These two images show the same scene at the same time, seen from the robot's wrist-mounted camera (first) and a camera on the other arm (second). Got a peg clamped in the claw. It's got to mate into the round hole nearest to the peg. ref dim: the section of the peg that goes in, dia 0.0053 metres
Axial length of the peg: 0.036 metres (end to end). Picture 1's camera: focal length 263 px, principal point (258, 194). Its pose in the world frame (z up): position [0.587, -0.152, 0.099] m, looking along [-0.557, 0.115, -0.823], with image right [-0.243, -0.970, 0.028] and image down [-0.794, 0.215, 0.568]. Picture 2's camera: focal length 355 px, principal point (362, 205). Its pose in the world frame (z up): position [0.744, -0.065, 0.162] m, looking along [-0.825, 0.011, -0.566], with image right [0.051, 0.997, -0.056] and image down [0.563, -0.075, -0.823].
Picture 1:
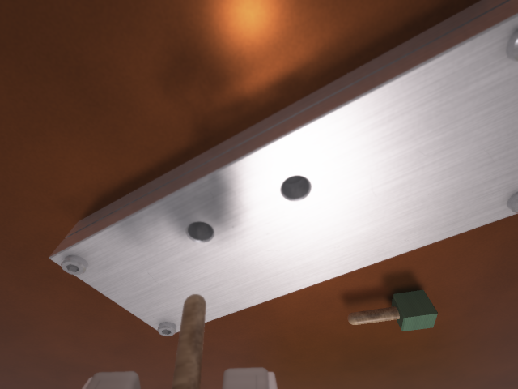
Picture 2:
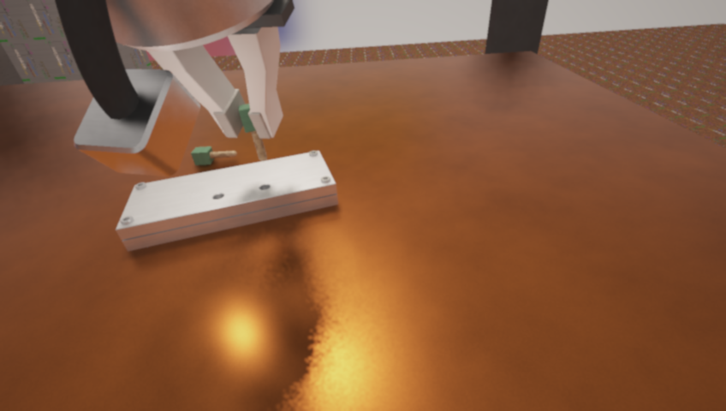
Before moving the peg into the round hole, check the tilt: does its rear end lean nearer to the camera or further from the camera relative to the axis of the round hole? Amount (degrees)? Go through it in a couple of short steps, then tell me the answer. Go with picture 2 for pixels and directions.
If it were straight, the peg would be seen about 65° from end-on
It's seen about 68° from end-on
Its rear end leans 68 - 65 = 3° further from the camera, so its tip points nearer to the camera
=> Further, 3°

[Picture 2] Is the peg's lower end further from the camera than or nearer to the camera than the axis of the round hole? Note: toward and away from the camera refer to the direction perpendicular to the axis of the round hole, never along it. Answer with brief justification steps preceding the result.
Picture 2: tip at (263, 161), round hole at (264, 186)
Picture 1: tip at (195, 296), round hole at (200, 232)
Let g be the gap along the axis, d the offset away from picture 2's camera, and s the offset to the right in picture 2
s ≈ 3.3 mm
In picture 2 it looks 16.3 mm out along the axis: 0.87 g + 0.49 d = 16.3
In picture 1 it looks 2.4 mm across the axis (right is positive): 0.73 d - 0.69 s = 2.4
Solving: g = 15.1 mm, d = 6.4 mm
=> Further

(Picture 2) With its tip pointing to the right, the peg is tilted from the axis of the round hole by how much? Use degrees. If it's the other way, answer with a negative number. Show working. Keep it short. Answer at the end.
Tip at (263, 161)
30 mm back along its center line: (250, 115)
If it were straight, that would be at (253, 116)
The difference has a component of 2.1 px to the left
At about 1.72 px/mm, that's 2.1 / 1.72 = 1.2 mm
Its rear end leans asin(1.2 / 30) = 2° that way, so its tip points to the right
=> +2

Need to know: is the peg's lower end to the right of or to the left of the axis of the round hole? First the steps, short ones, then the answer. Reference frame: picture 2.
Tip at (263, 161), round hole at (264, 186)
Gap along the axis ≈ 15.1 mm
Pushed straight in, it lands at (268, 181)
Its miss has a component of 5.2 px to the right
Scale that way ≈ 1.55 px/mm
Offset = 5.2 / 1.55 = 3.4 mm
=> Right
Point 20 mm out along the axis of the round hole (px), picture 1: (185, 296)
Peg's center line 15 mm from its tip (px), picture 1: (188, 363)
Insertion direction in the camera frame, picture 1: [-0.03, -0.57, 0.82]
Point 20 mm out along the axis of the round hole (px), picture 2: (258, 159)
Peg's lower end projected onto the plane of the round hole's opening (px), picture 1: (204, 250)
